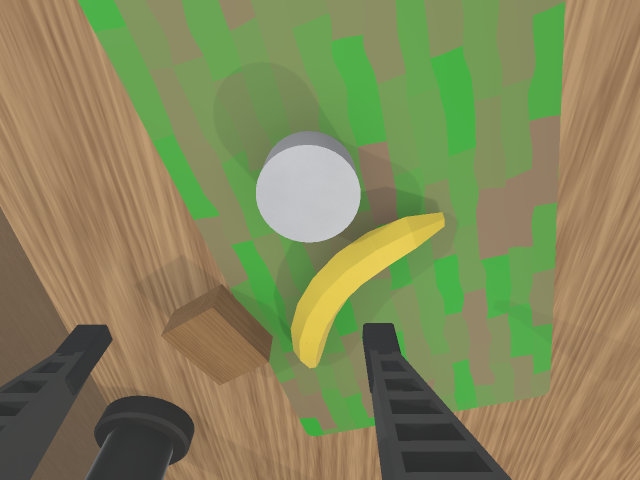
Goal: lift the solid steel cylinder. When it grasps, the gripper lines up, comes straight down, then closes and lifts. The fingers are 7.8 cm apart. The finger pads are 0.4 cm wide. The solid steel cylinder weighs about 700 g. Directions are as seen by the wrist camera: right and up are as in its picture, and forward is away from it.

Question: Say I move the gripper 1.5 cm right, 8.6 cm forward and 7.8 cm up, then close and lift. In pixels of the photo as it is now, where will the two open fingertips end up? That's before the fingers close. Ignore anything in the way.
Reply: (229, 151) and (370, 150)

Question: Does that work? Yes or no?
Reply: No
